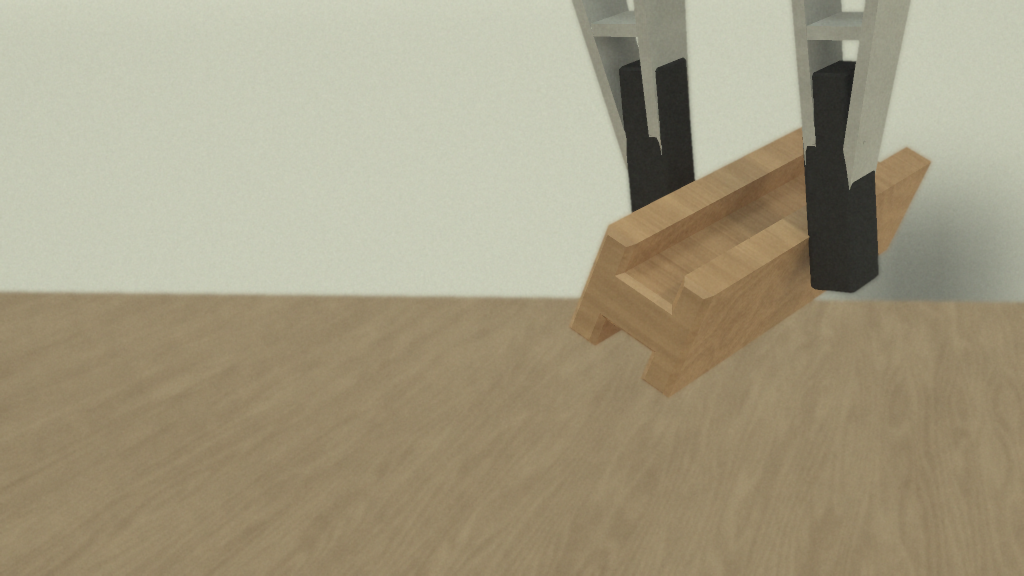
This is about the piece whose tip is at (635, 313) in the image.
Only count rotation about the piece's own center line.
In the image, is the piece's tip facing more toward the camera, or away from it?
toward
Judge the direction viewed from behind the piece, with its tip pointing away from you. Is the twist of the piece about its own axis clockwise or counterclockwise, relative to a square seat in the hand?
counterclockwise
